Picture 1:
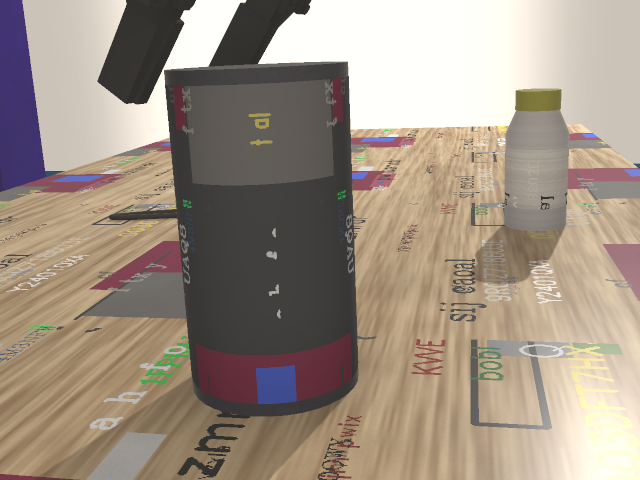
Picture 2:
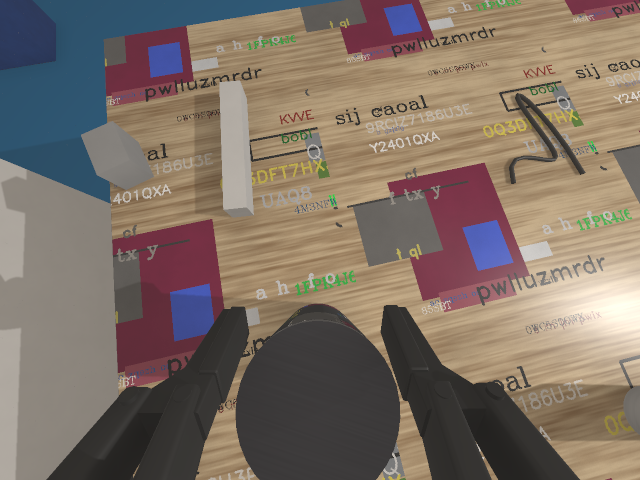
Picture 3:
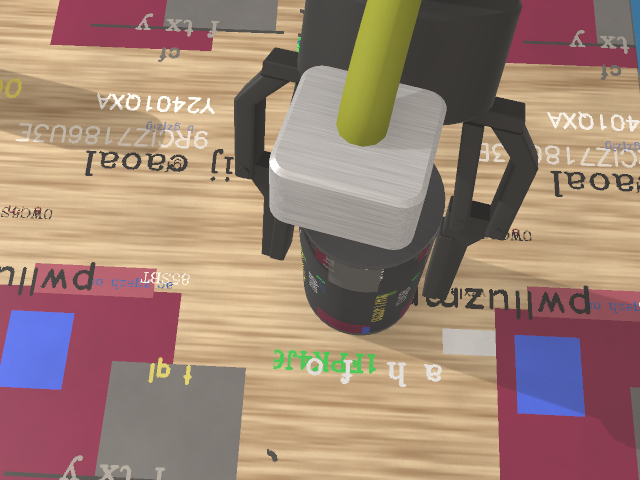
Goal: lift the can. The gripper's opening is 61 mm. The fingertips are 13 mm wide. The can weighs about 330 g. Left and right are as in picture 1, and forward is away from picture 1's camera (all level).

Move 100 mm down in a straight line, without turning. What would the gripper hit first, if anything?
The can
